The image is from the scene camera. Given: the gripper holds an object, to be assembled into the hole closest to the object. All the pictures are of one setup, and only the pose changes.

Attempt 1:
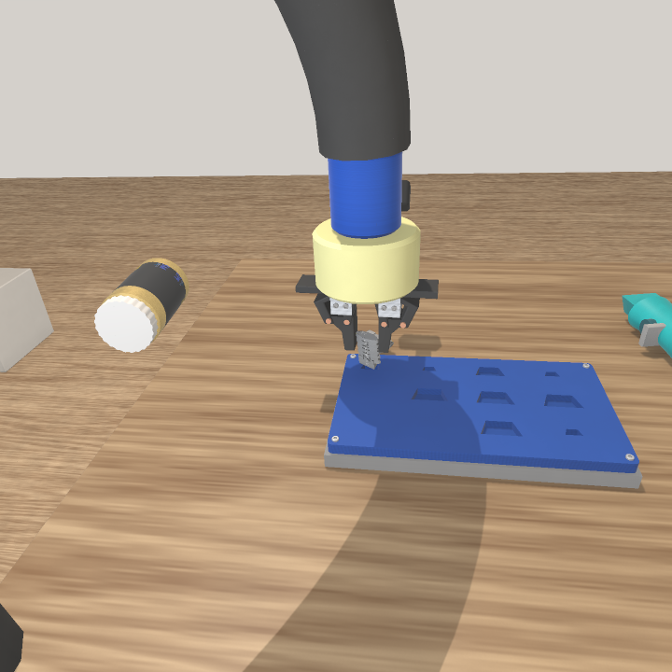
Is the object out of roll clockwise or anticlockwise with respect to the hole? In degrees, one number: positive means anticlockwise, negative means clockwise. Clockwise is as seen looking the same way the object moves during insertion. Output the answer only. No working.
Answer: -34
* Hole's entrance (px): (370, 366)
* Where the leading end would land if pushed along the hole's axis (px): (370, 369)
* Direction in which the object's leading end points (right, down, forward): [0.12, 0.81, 0.57]

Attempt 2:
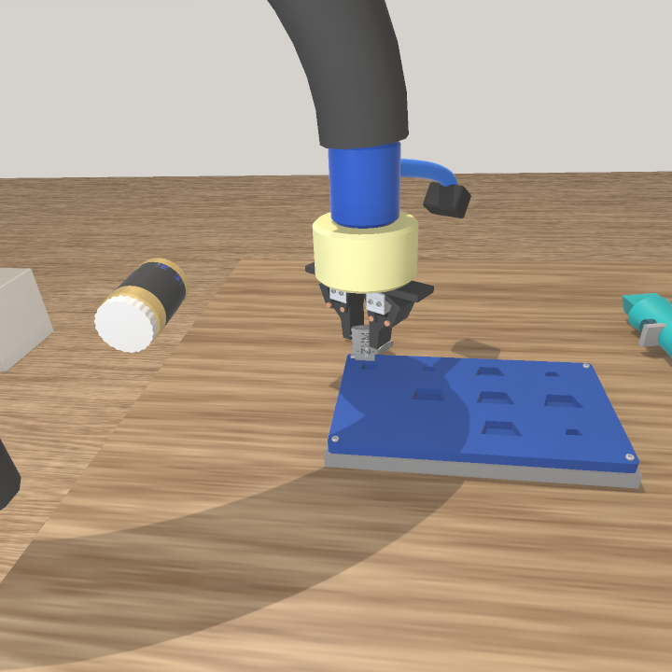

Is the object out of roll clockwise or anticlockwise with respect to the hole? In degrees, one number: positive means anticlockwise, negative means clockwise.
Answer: 0
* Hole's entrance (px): (370, 366)
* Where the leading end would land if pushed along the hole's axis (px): (365, 366)
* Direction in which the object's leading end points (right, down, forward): [0.04, 0.86, 0.50]

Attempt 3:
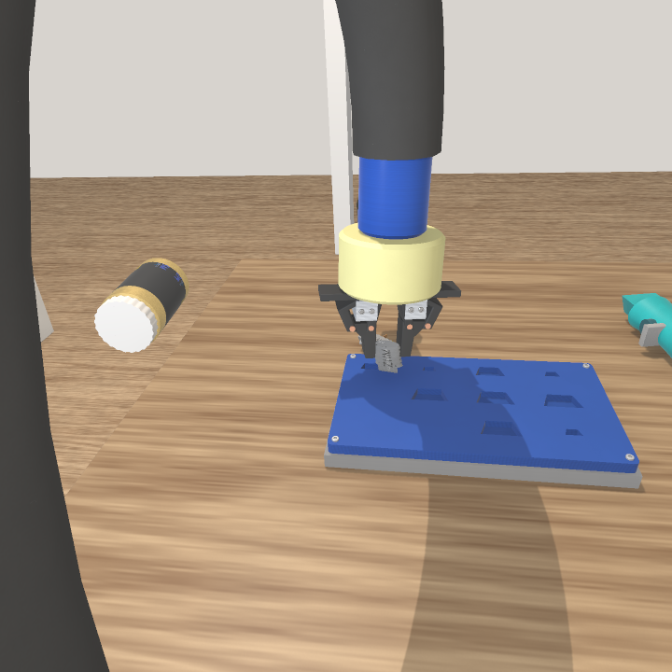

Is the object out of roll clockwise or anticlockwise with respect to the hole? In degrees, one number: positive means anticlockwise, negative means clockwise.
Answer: -13
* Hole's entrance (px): (370, 366)
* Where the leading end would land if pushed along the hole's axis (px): (389, 369)
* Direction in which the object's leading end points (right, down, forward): [0.16, 0.71, 0.68]

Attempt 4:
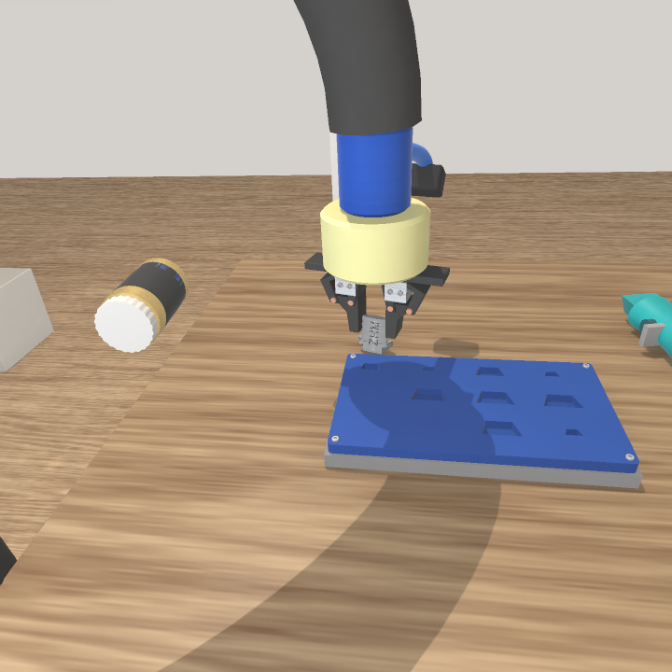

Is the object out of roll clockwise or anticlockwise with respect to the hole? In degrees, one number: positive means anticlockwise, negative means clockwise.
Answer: -15
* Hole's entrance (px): (370, 366)
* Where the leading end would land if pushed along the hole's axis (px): (373, 371)
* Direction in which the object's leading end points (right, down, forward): [-0.03, 0.92, 0.38]

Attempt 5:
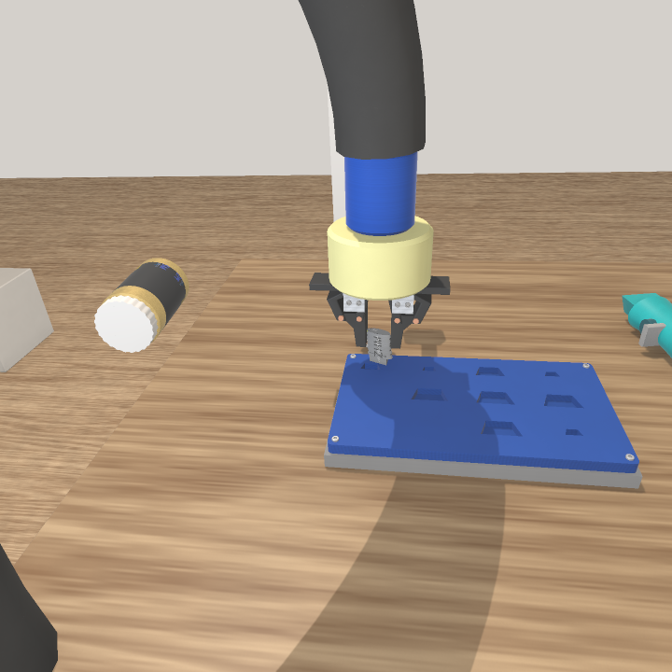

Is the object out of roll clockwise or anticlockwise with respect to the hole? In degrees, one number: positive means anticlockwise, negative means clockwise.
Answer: -24
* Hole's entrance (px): (370, 366)
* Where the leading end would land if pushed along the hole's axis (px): (380, 364)
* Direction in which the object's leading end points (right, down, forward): [0.09, 0.84, 0.53]

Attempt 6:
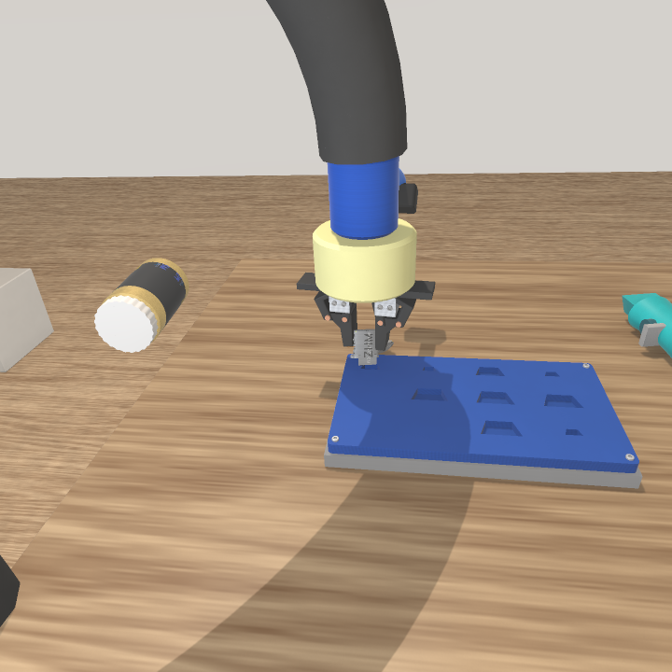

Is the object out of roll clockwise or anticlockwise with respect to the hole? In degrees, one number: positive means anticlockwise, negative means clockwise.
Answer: 23
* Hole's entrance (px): (370, 366)
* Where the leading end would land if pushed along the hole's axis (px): (366, 366)
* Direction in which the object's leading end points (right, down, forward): [-0.01, 0.99, 0.17]

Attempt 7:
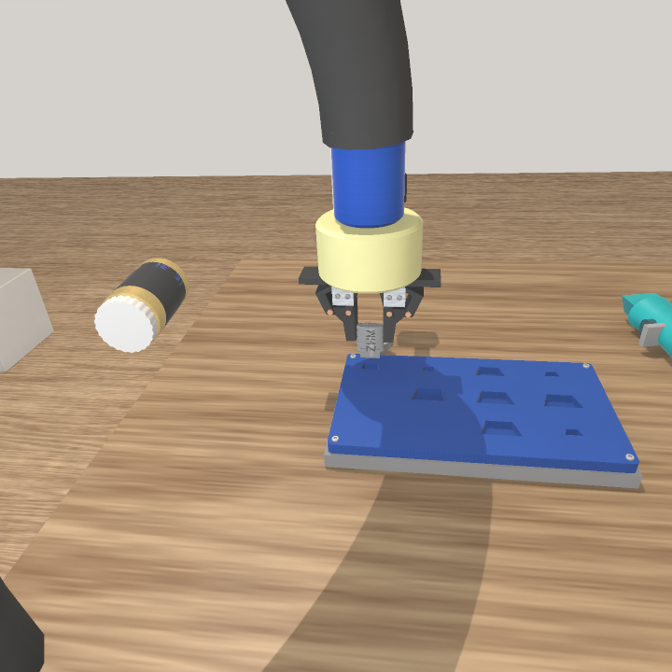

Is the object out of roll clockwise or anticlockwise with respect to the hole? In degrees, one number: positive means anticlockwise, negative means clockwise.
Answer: 0
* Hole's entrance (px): (370, 366)
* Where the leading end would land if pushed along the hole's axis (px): (370, 366)
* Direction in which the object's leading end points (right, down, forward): [0.04, 0.86, 0.50]
